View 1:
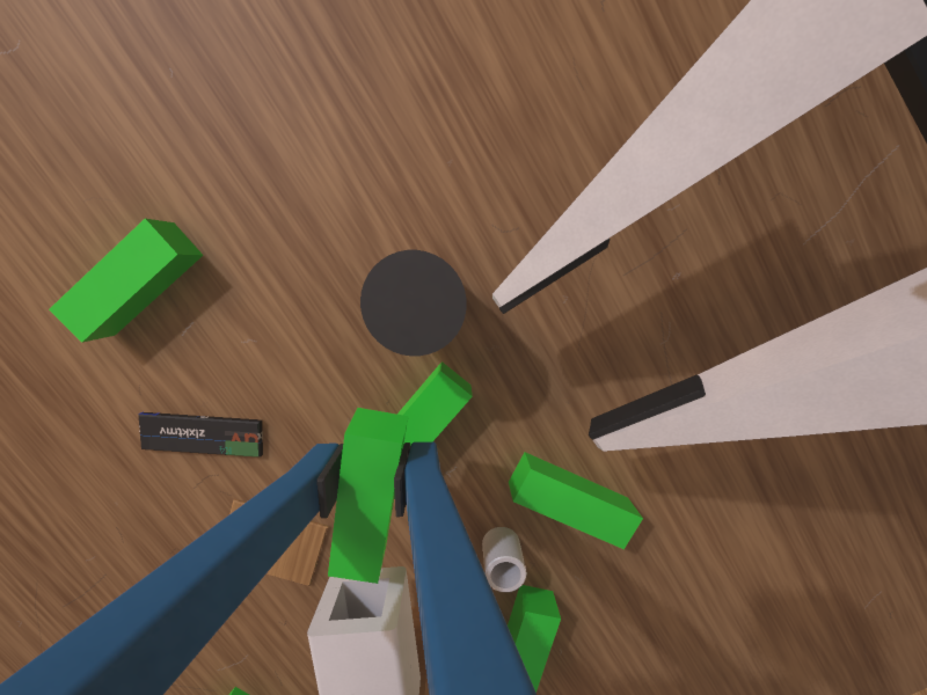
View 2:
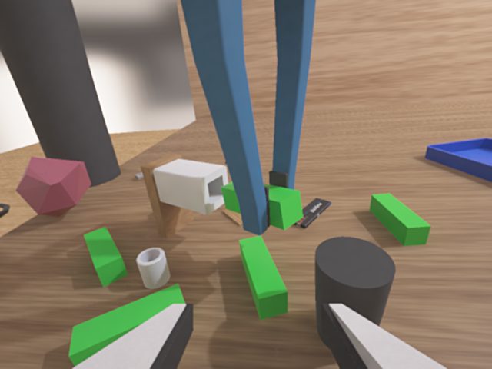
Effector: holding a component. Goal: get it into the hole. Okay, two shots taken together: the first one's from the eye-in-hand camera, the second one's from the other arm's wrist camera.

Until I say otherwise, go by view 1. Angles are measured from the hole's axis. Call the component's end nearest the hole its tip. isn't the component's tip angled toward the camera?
no
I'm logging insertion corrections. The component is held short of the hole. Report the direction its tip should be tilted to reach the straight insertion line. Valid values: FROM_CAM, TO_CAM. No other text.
TO_CAM
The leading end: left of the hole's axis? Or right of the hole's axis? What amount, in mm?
right, 1.2 mm
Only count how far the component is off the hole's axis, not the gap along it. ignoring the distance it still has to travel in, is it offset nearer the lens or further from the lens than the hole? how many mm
nearer the lens, 0.9 mm
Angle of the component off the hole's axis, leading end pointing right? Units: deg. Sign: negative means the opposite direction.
-13
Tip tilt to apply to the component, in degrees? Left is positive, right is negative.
-13°
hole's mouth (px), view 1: (360, 598)
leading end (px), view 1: (358, 560)
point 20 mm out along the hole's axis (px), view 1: (352, 544)
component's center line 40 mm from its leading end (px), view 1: (374, 453)
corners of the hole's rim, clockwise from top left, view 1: (342, 581), (389, 577), (381, 616), (328, 620)
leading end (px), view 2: (232, 193)
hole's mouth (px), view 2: (216, 189)
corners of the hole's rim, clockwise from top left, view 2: (207, 183), (222, 174), (225, 195), (210, 205)
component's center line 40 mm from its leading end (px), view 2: (277, 206)
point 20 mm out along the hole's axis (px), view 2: (240, 195)
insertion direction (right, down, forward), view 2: [-0.84, -0.16, 0.51]
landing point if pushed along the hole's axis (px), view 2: (215, 190)
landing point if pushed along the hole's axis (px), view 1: (364, 599)
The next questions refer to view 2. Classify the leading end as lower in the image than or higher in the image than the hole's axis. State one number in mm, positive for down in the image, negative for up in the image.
0.3
